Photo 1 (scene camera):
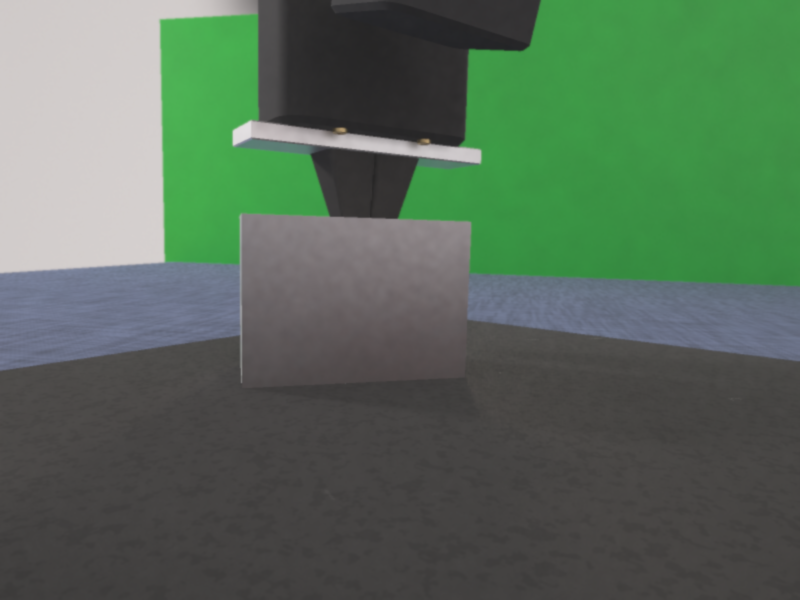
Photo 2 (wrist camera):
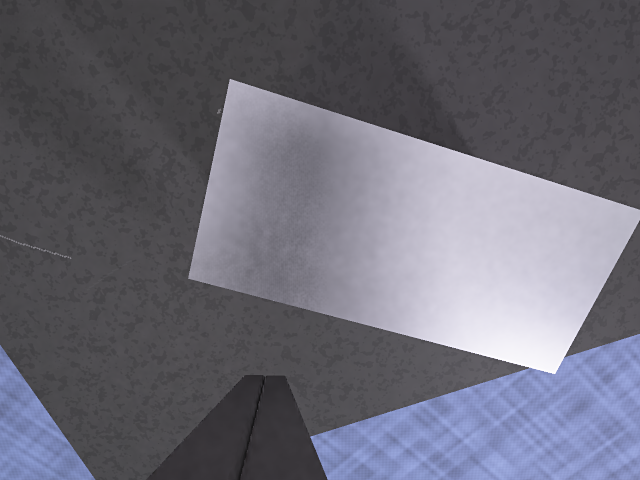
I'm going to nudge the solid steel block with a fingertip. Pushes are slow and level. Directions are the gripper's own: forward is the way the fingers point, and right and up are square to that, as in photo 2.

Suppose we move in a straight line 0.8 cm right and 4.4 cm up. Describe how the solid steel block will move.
It slides, and turns clockwise by about 30° (seen from above).

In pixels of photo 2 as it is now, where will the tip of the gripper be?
(301, 207)

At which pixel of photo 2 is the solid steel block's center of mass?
(383, 216)

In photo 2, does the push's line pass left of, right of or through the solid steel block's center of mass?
Left of it

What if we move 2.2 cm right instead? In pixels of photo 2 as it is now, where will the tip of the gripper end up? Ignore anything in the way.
(353, 384)

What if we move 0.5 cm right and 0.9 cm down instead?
(285, 412)
